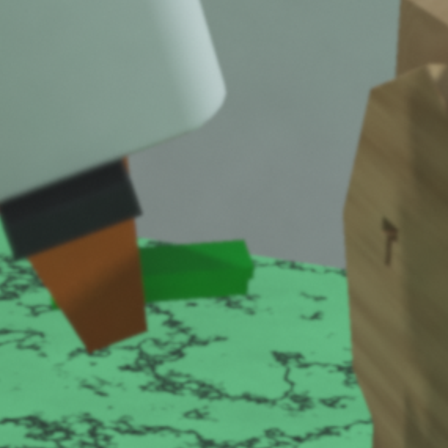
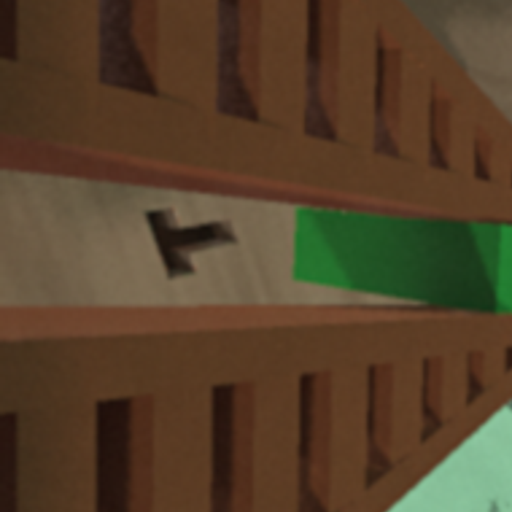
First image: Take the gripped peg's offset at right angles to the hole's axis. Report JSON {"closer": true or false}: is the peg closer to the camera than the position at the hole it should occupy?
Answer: {"closer": false}
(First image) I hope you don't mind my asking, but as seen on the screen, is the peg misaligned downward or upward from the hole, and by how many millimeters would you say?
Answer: Downward, 3 mm
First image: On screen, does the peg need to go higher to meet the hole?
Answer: Yes
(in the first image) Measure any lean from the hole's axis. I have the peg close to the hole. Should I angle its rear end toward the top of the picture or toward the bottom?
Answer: Top
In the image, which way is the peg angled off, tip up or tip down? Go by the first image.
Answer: Tip up
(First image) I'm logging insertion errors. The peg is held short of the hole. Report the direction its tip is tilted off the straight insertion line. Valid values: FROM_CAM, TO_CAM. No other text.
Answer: TO_CAM
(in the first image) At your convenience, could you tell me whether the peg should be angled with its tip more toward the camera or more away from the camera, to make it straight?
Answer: Away
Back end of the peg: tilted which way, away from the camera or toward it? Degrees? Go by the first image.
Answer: Away from the camera, 3°
